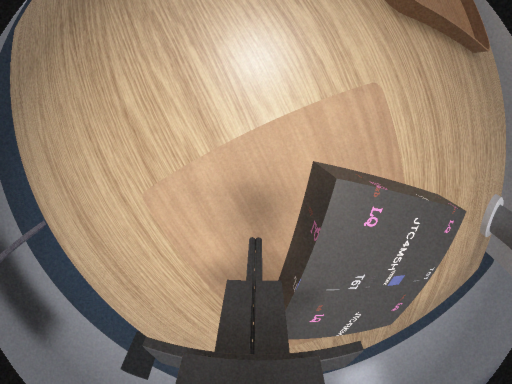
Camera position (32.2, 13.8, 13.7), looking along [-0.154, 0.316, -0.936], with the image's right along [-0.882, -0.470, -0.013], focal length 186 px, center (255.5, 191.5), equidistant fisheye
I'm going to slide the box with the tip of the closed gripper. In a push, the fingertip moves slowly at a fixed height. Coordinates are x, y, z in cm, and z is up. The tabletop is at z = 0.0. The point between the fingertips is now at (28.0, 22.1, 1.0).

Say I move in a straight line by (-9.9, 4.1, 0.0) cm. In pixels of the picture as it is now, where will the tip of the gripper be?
(315, 298)

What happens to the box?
It slides, and turns counterclockwise by about 30° (seen from above).
